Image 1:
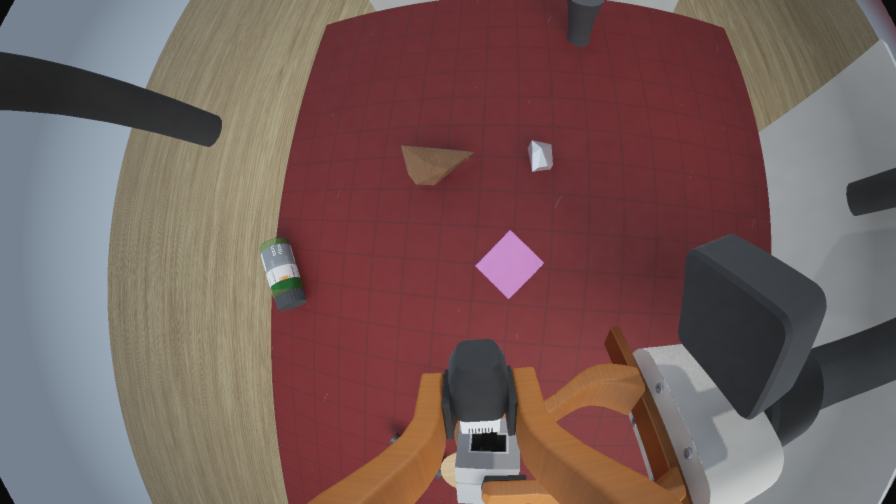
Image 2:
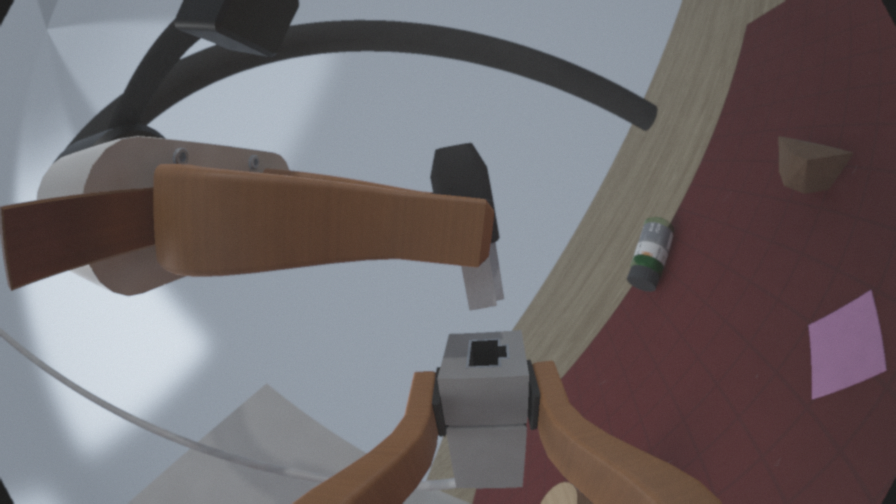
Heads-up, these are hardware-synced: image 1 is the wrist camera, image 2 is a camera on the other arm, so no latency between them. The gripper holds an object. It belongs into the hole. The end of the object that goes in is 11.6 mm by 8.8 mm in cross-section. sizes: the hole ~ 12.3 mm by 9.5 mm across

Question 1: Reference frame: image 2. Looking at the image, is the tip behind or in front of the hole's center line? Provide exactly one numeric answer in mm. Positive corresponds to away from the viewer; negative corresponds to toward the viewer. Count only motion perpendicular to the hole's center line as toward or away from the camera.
3
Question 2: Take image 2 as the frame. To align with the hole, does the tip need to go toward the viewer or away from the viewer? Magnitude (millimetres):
Toward, 3 mm
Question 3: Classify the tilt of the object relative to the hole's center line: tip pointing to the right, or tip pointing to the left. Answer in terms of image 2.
Right
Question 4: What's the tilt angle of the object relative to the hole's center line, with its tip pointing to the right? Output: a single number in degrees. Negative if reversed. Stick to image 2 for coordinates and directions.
5
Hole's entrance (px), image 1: (488, 442)
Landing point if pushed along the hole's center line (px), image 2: (484, 345)
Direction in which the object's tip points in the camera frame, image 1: [0.10, 0.83, 0.55]
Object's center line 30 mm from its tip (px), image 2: (460, 180)
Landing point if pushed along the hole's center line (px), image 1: (479, 442)
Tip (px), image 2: (481, 300)
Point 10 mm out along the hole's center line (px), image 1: (490, 429)
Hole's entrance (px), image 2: (484, 352)
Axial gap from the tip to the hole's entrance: 13 mm
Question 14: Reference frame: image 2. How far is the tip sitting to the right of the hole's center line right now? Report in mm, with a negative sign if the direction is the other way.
0
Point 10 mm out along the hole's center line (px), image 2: (481, 318)
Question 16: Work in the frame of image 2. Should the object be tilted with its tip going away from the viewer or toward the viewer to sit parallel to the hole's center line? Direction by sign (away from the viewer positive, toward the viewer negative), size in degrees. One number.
3
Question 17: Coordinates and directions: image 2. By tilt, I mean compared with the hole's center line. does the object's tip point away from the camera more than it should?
no
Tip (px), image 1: (480, 424)
